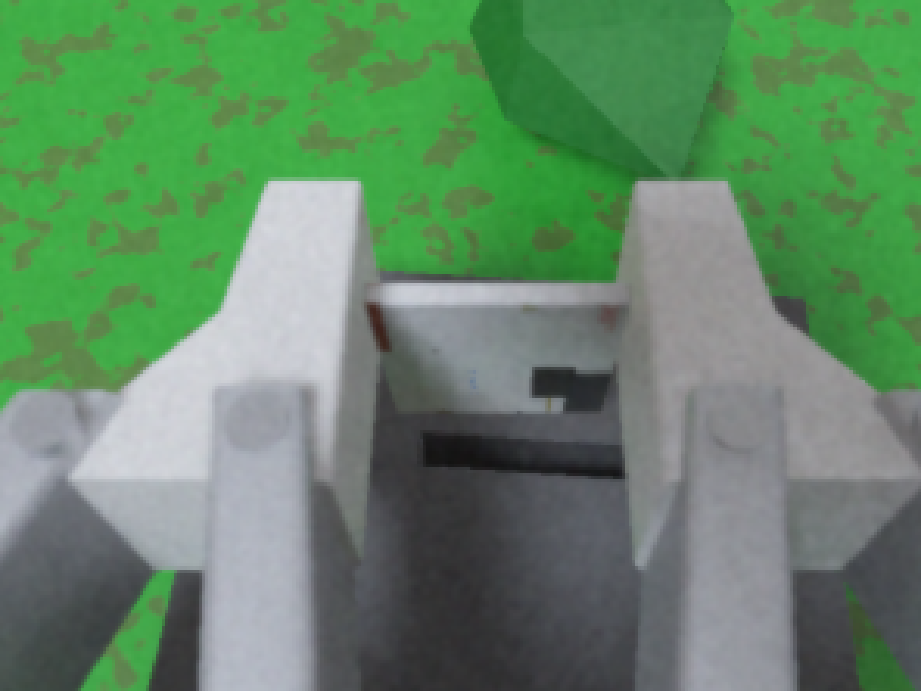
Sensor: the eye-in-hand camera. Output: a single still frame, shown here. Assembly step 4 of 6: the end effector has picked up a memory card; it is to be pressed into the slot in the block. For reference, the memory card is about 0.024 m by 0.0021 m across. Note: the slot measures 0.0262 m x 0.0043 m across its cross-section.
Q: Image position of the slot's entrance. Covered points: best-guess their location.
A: (525, 454)
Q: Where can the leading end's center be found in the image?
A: (499, 404)
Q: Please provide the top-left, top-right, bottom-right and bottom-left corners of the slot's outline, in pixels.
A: (422, 431), (630, 445), (630, 478), (419, 464)
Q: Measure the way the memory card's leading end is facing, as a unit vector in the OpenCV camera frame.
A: [0.01, 0.49, 0.87]
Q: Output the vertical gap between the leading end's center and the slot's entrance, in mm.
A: 9 mm
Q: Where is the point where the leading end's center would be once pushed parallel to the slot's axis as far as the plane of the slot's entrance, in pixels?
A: (496, 433)
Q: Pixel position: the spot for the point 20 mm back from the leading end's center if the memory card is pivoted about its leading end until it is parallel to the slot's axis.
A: (505, 326)
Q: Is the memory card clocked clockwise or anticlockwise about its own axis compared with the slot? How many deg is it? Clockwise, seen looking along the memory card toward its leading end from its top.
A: Anticlockwise, 3°
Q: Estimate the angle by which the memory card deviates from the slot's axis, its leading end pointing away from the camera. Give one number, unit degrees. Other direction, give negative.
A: 5
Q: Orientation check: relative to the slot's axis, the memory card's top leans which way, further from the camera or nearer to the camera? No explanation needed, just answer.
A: Nearer
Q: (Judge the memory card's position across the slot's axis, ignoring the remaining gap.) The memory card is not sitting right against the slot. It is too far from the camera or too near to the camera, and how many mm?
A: Too far from the camera, by 2 mm.
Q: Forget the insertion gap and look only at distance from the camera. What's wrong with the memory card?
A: Too far from the camera.
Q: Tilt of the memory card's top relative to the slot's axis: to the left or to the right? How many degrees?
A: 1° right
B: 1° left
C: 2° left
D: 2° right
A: C
